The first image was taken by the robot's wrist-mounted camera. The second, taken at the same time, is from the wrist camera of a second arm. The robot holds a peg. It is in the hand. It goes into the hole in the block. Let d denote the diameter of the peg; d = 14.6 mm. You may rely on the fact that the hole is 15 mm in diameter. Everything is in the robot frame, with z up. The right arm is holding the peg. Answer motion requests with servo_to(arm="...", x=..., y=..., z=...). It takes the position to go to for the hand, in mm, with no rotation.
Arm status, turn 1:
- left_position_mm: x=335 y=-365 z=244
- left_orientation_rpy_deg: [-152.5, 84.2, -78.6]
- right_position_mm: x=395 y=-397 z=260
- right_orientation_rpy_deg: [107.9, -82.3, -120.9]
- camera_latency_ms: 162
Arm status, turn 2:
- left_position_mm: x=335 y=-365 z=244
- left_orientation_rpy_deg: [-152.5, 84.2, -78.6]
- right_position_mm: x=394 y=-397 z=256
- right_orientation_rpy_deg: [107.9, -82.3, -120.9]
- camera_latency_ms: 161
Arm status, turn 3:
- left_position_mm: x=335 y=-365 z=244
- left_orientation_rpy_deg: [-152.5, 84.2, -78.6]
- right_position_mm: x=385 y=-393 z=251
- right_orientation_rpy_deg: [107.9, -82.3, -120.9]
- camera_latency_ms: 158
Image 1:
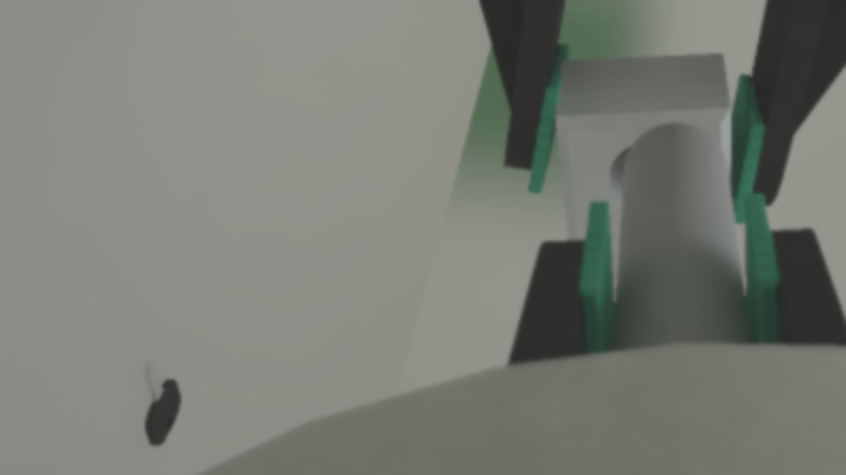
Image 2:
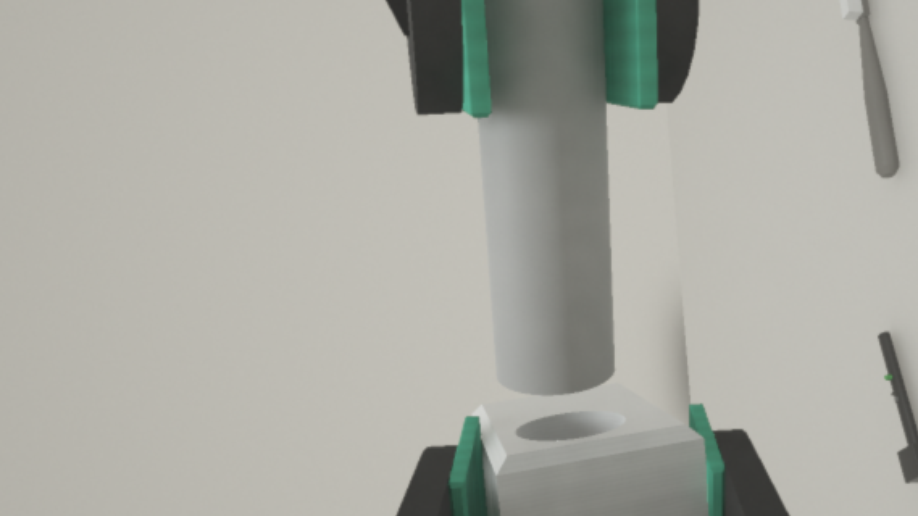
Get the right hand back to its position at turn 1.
servo_to(arm="right", x=395, y=-397, z=260)
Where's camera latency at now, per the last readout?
158 ms
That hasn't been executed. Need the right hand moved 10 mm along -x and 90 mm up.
servo_to(arm="right", x=375, y=-393, z=341)
